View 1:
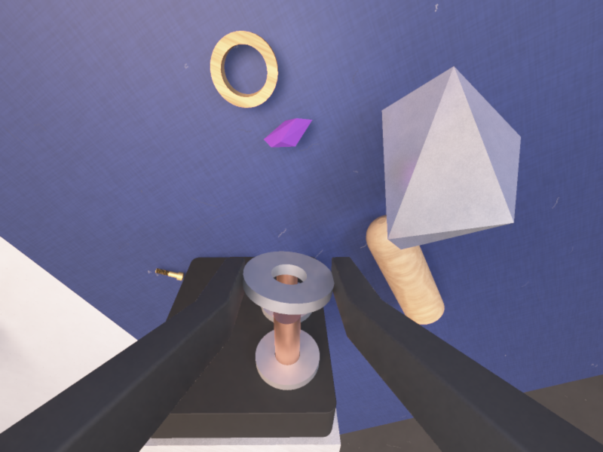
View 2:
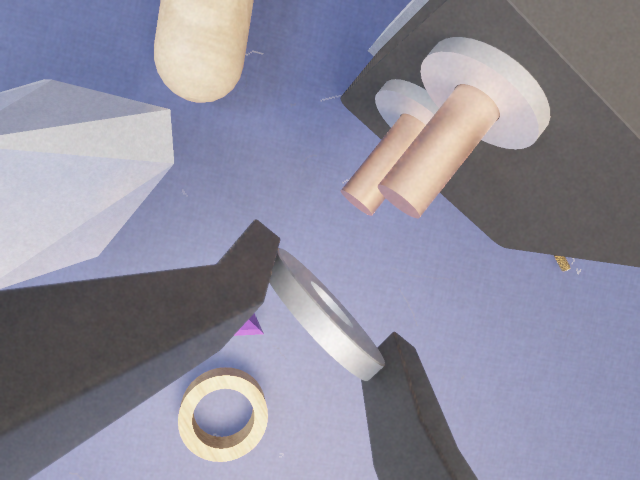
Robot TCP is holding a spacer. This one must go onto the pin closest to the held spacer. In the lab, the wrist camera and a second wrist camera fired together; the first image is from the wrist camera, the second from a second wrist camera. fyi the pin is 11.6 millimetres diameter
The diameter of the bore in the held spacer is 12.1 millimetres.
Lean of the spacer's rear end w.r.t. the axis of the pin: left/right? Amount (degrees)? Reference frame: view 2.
Left, 9 degrees
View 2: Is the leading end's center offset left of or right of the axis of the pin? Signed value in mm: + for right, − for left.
+2.4
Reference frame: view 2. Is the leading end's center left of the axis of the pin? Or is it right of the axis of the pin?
Right
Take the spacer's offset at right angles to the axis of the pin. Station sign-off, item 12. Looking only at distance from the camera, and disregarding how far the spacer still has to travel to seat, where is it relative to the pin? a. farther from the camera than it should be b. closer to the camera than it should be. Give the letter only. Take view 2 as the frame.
b
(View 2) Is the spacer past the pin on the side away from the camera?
No
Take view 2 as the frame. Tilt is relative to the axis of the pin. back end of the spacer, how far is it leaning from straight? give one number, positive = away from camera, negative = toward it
+6°
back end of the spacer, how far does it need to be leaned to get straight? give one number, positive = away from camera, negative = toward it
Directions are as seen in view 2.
-6°
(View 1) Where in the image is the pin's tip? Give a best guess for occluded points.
[287, 313]
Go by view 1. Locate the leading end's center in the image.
[287, 284]
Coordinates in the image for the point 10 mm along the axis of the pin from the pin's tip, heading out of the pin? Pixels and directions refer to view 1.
[286, 296]
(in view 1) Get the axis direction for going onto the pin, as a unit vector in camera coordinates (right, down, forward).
[0.01, 0.83, 0.56]
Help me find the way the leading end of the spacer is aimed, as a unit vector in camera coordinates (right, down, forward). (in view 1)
[-0.11, 0.89, 0.43]
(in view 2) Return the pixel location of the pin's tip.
[398, 201]
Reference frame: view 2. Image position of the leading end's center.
[331, 304]
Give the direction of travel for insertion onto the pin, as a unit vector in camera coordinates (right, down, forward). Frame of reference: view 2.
[0.63, -0.78, 0.07]
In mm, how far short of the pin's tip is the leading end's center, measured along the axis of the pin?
26.4 mm
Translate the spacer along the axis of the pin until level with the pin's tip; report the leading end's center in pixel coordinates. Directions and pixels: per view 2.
[414, 199]
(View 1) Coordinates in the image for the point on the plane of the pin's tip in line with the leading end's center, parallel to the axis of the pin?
[288, 333]
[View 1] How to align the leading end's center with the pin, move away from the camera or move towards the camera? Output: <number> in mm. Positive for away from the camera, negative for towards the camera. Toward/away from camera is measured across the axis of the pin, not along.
+10.4
